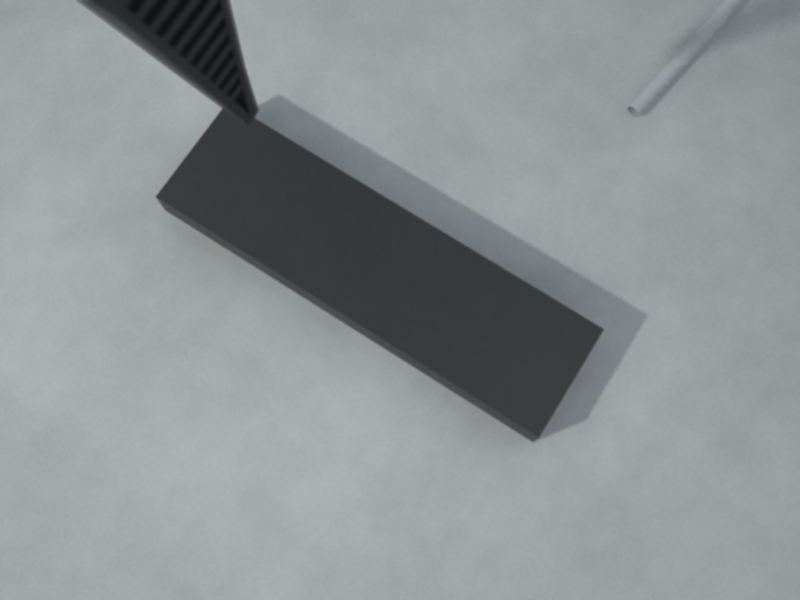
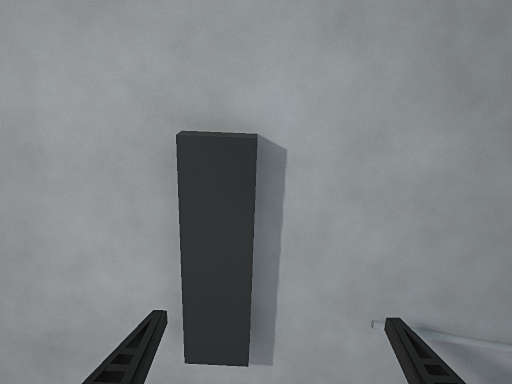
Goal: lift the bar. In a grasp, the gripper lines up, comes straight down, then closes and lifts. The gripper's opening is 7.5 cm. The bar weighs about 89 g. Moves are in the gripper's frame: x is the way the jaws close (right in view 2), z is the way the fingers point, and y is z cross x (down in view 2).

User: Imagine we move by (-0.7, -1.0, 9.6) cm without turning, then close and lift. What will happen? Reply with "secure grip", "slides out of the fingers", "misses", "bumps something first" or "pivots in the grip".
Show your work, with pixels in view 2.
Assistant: Open fingertips: (197, 195) and (324, 198)
Their height above the table: 0.9 cm
Way in: a finger hits the bar at (194, 201).
Answer: bumps something first
